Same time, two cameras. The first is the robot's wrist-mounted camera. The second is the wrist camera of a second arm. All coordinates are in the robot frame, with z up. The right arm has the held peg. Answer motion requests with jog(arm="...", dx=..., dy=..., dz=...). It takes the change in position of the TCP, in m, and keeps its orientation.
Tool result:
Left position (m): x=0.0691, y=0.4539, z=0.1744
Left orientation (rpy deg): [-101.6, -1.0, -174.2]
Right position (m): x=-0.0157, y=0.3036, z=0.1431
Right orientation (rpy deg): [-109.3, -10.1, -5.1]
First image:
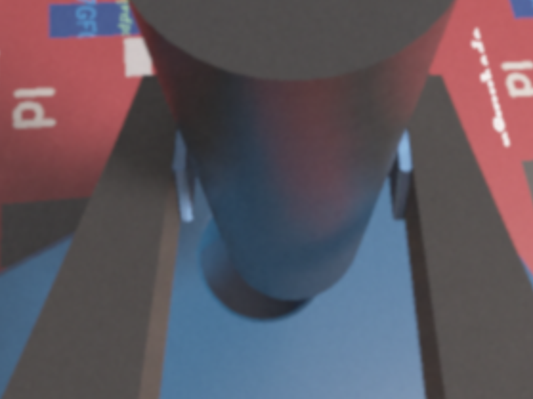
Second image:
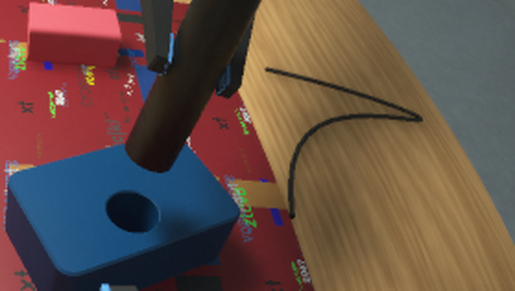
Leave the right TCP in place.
jog(arm="right", dx=0.0000, dy=0.0000, dz=0.0000)
